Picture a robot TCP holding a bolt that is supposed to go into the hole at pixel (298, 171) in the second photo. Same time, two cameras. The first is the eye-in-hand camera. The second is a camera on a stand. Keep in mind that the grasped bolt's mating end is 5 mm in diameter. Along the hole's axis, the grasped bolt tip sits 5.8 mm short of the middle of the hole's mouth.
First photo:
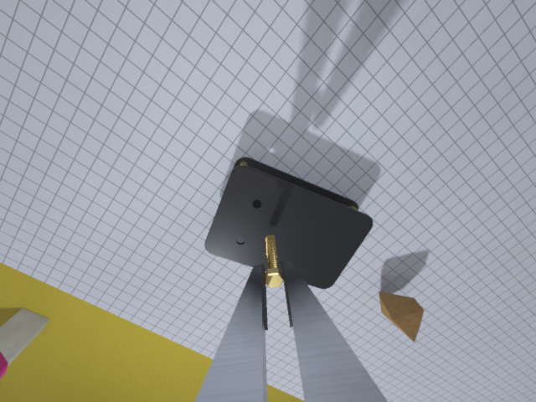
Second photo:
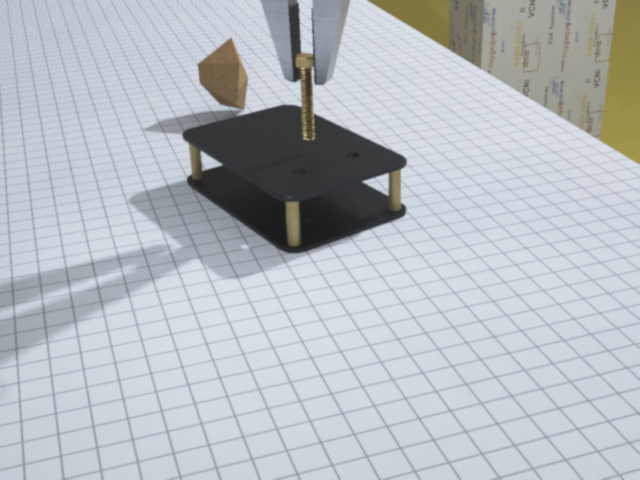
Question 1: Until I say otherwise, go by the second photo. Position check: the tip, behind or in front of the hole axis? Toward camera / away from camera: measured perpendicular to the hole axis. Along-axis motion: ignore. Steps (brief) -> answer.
The second photo: tip at (308, 138), hole at (298, 171)
The first photo: tip at (270, 237), hole at (257, 204)
Let g be the gap along the axis, d the offset away from the second photo's camera, and s the offset to the right in the second photo
s ≈ 4.6 mm
In the second photo it looks 13.1 mm out along the axis: 0.92 g + 0.4 d = 13.1
In the first photo it looks 7.7 mm across the axis (right is positive): 0.59 d - 0.81 s = 7.7
Solving: g = 5.8 mm, d = 19.4 mm
Answer: Behind
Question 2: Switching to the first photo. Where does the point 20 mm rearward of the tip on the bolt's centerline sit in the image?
(272, 259)
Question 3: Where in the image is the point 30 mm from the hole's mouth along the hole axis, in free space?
(256, 231)
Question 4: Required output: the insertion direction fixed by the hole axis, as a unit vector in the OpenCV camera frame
[-0.04, -0.39, 0.92]
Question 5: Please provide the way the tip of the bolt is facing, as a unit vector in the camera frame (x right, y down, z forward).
[-0.04, -0.39, 0.92]
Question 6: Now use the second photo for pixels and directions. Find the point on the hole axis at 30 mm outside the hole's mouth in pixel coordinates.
(295, 98)
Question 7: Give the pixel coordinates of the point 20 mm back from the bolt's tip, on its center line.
(306, 91)
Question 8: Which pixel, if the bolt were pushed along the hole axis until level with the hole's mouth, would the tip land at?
(309, 151)
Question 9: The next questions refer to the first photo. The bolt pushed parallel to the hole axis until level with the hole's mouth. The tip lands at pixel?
(269, 232)
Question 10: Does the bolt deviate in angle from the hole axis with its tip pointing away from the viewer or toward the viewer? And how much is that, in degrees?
0°
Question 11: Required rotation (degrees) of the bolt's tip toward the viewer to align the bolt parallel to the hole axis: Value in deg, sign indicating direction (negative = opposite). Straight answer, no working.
0
